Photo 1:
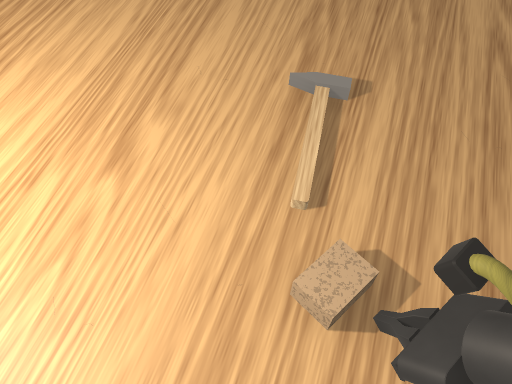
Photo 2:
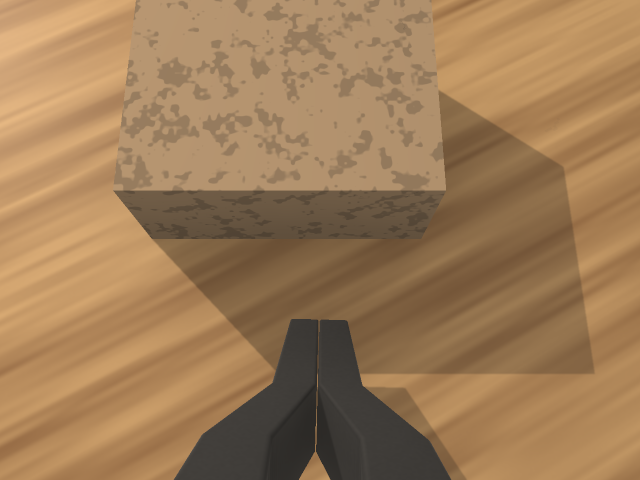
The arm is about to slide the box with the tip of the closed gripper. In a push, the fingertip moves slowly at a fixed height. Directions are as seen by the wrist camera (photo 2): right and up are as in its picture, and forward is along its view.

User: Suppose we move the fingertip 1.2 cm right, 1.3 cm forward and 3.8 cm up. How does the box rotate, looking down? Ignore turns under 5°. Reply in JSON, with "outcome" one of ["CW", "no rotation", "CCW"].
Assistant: {"outcome": "CCW"}

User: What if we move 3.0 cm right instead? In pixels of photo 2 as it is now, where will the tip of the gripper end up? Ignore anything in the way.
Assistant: [447, 351]

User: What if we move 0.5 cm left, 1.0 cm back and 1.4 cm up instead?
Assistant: [295, 292]

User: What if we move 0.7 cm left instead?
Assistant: [286, 351]

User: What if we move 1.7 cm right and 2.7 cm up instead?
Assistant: [391, 234]
